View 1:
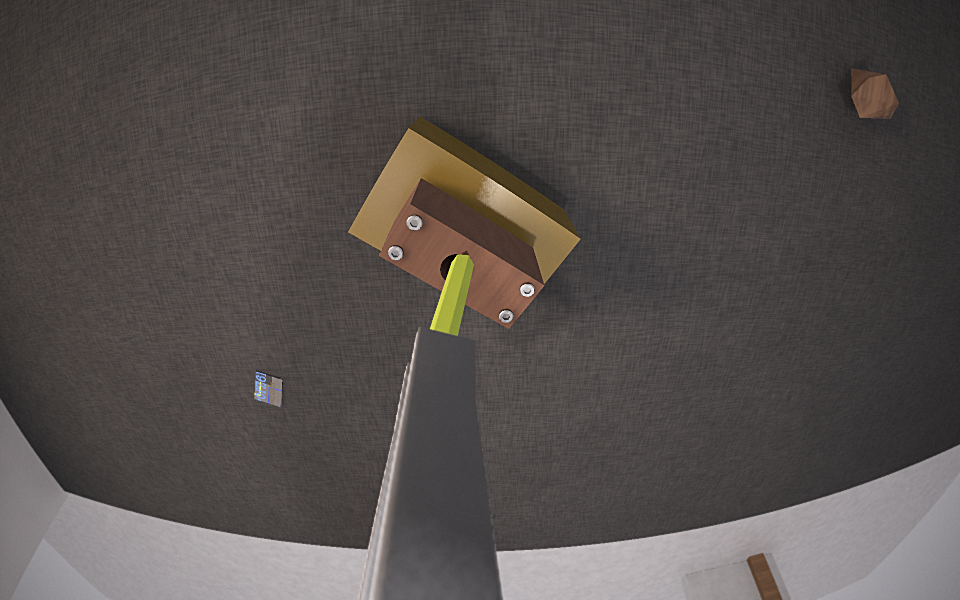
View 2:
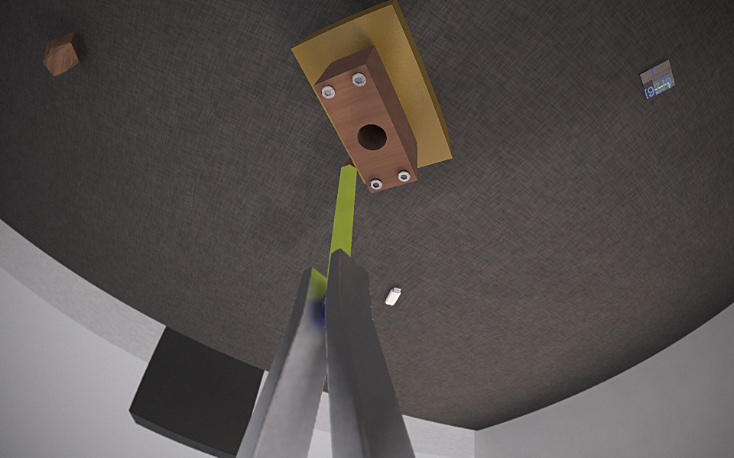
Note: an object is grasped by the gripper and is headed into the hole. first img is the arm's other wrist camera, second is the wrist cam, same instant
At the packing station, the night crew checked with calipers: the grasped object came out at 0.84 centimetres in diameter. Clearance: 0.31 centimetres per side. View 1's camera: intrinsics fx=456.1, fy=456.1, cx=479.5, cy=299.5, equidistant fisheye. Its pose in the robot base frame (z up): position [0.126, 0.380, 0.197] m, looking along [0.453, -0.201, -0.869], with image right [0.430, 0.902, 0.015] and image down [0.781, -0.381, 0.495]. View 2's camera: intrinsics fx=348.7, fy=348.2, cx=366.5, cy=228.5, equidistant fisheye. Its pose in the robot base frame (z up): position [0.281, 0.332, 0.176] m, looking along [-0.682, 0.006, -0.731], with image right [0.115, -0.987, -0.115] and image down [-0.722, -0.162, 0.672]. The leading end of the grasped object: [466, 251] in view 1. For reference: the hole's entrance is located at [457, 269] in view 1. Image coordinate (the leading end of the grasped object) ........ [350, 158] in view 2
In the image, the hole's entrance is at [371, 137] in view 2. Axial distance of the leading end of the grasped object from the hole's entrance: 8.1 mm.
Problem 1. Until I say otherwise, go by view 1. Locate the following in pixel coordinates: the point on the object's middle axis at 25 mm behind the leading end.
[457, 280]

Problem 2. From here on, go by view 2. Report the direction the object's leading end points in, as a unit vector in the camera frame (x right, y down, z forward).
[0.02, -0.71, 0.70]

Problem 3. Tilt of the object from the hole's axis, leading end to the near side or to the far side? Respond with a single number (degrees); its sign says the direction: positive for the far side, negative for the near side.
-1

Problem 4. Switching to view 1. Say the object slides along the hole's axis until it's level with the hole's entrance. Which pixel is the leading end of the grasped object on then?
[466, 243]

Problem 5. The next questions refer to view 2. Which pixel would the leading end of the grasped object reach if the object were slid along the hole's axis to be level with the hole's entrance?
[352, 150]

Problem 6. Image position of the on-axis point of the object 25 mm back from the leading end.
[346, 190]

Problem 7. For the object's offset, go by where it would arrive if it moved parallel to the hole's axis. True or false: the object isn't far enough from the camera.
False

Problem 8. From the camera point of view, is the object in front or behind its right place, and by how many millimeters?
Behind, 10.0 mm

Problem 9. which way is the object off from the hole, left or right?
left

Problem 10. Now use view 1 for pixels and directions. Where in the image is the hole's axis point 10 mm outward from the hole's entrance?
[456, 280]

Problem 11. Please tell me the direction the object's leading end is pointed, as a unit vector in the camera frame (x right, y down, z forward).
[0.09, -0.50, 0.86]

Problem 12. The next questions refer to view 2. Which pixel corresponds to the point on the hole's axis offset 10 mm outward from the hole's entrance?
[369, 147]

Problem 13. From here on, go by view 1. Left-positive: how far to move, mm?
3.2 mm

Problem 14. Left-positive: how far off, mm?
-3.2 mm
